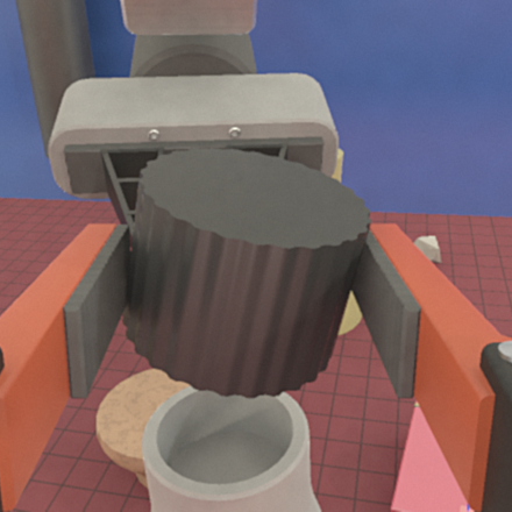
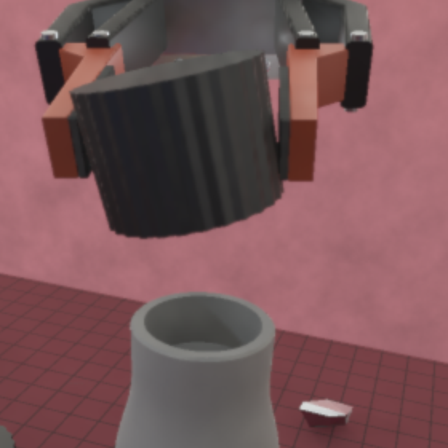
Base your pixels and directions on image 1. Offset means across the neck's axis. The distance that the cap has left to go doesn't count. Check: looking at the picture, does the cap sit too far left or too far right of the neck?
Too far right
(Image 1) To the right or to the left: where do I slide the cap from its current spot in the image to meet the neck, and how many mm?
To the left, 3.1 mm
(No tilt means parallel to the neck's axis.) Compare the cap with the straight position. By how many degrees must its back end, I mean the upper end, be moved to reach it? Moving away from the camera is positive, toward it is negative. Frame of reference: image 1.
+1.5°
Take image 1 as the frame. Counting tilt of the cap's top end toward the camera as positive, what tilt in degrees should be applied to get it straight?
-1.5°
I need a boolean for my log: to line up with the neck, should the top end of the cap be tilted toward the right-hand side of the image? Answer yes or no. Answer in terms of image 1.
no
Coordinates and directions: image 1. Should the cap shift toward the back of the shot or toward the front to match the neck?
Toward the back
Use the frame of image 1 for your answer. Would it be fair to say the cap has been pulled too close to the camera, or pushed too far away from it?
pulled
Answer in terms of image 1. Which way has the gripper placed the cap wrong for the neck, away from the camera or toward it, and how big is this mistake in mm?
Toward the camera, 3.0 mm.
